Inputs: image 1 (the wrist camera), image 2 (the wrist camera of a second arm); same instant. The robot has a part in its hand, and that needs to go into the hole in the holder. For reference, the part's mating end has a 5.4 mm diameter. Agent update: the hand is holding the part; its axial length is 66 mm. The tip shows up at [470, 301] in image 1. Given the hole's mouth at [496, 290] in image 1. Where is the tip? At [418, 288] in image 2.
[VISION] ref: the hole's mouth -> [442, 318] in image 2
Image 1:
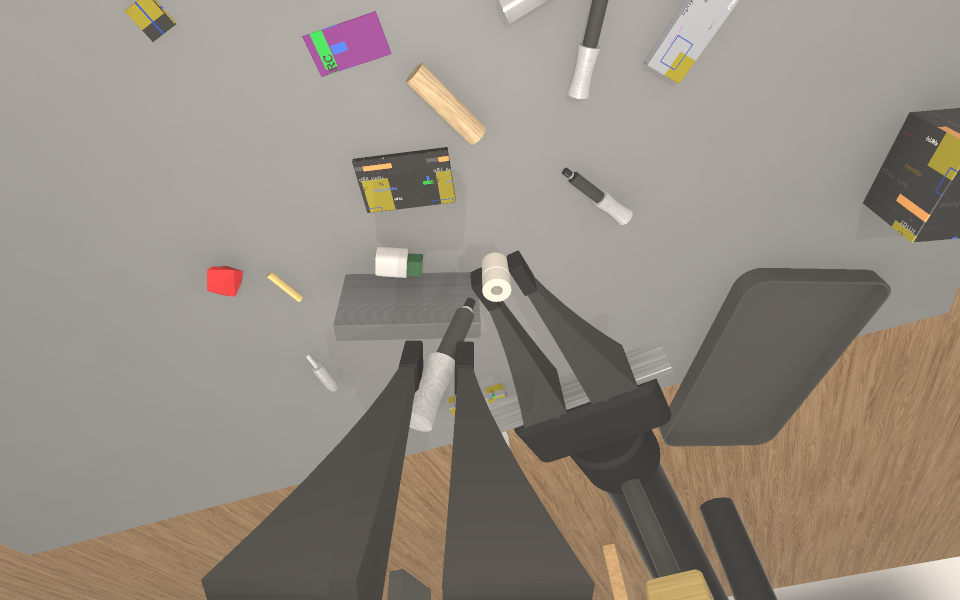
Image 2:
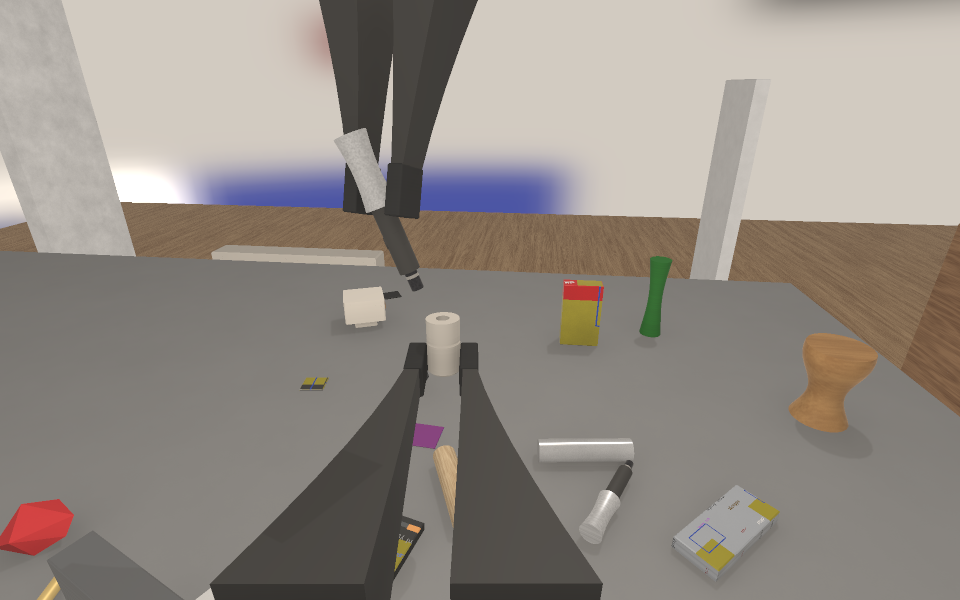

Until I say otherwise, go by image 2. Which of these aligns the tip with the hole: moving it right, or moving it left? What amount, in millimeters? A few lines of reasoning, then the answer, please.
Tip at [418, 288], hole at [442, 318]
Gap along the axis ≈ 10.4 mm
Pushed straight in, it lands at [419, 312]
Its miss has a component of 23.1 px left
Scale that way ≈ 2.4 px/mm
Offset = 23.1 / 2.4 = 9.6 mm
=> right, 9.6 mm
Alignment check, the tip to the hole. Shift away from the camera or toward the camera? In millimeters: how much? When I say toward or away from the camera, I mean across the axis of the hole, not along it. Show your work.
Image 2: tip at [418, 288], hole at [442, 318]
Image 1: tip at [470, 301], hole at [496, 290]
Let g be the gap along the axis, d the offset away from image 2's camera, and s the offset to the right in image 2
s ≈ -9.6 mm
In image 2 it looks 12.7 mm out along the axis: 0.93 g + 0.37 d + 0.01 s = 12.7
In image 1 it looks 4.4 mm out along the axis: 0.61 g - 0.69 d - 0.4 s = 4.4
Solving: g = 10.4 mm, d = 8.4 mm
=> toward, 8.4 mm
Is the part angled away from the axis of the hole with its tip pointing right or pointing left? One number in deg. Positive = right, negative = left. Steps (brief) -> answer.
Tip at [418, 288]
50 mm back along its center line: [367, 174]
If it were straight, that would be at [411, 165]
The difference has a component of 45.2 px left
At about 2.62 px/mm, that's 45.2 / 2.62 = 17.3 mm
Its back end leans asin(17.3 / 50) = 20° that way, so its tip points right
=> 20
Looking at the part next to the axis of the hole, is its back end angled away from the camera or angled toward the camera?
away
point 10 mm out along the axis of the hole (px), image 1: [497, 303]
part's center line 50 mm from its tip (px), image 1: [431, 388]
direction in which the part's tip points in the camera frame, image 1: [0.31, -0.70, 0.65]
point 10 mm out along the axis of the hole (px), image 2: [441, 295]
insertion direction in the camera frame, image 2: [0.01, 0.94, 0.33]
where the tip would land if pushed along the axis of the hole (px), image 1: [470, 288]
